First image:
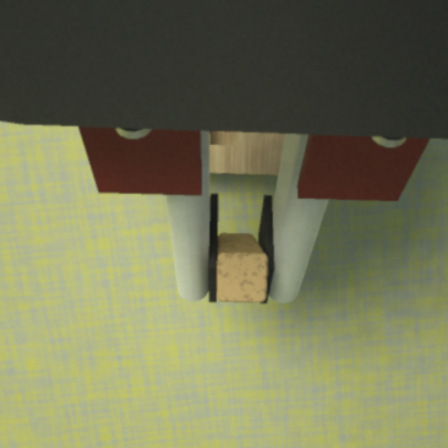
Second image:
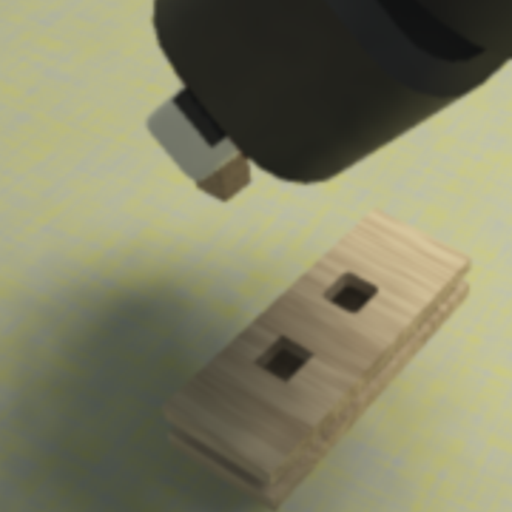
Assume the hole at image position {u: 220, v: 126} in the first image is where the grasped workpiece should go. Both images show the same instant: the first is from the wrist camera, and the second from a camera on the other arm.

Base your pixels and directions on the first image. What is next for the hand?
Shift the grasped workpiece 4.2 mm left and 38.5 mm up in the image. Then guide it straight in.
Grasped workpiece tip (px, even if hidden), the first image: [235, 251]
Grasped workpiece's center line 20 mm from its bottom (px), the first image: [238, 260]
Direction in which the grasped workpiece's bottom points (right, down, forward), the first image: [-0.04, -0.27, 0.96]
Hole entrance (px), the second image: [350, 292]
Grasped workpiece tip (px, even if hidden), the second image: [223, 184]
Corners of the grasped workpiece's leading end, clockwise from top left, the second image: [196, 187], [222, 166], [251, 181], [225, 202]
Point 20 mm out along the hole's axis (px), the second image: [349, 242]
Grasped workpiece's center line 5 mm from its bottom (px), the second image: [222, 170]
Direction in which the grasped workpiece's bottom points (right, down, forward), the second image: [-0.09, 0.75, 0.66]
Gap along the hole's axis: 23.8 mm
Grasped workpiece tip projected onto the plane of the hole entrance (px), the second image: [231, 245]
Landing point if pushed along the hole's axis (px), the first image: [233, 242]
